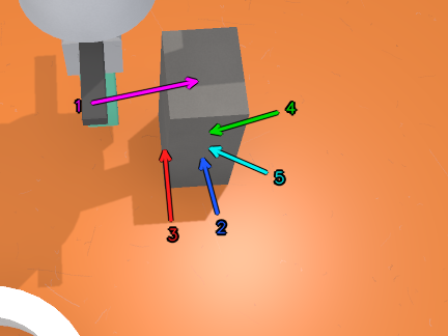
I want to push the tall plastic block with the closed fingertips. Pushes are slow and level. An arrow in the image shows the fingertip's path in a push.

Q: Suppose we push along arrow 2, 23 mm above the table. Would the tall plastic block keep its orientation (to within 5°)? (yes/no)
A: yes
